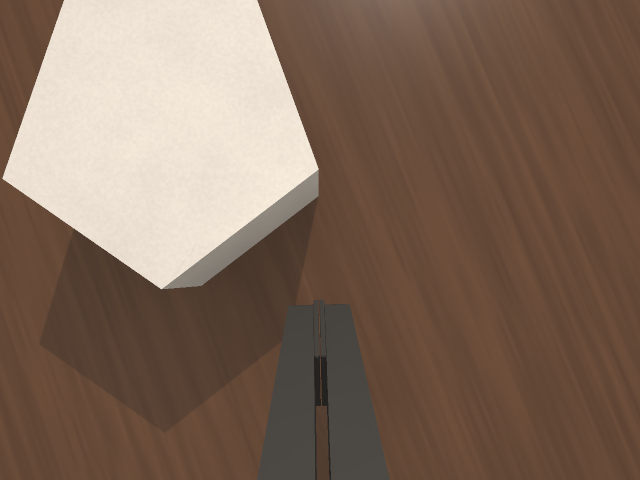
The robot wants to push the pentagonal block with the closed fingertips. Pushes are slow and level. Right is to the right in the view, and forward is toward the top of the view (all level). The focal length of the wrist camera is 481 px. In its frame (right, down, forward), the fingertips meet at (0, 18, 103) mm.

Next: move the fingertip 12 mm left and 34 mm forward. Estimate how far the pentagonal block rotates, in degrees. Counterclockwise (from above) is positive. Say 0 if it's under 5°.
16

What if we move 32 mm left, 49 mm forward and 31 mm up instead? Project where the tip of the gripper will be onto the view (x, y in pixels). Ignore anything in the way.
(119, 34)

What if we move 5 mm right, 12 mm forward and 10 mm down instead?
(338, 270)
